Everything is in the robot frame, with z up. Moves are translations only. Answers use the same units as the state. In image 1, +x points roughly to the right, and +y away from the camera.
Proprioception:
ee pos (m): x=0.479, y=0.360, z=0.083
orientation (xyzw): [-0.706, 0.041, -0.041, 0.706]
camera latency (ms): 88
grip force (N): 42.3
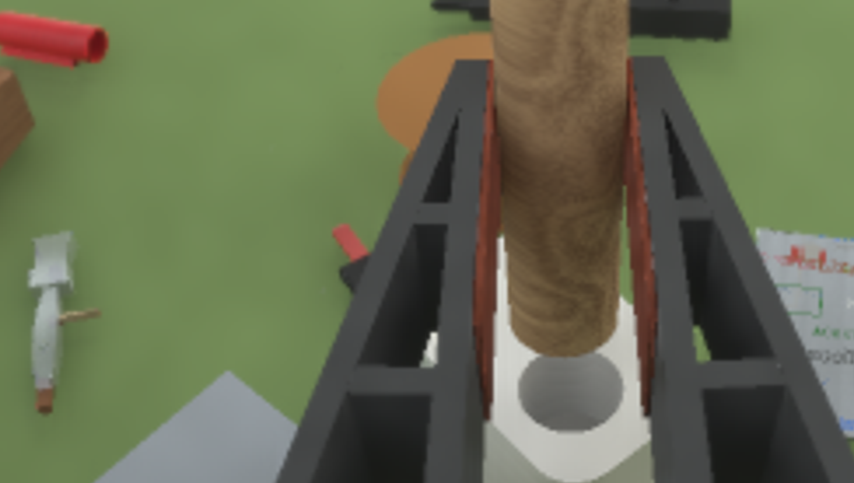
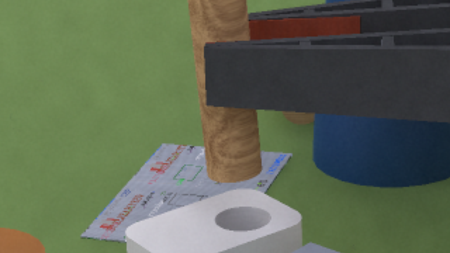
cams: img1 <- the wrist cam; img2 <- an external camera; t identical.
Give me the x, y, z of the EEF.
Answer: x=0.479, y=0.360, z=0.083
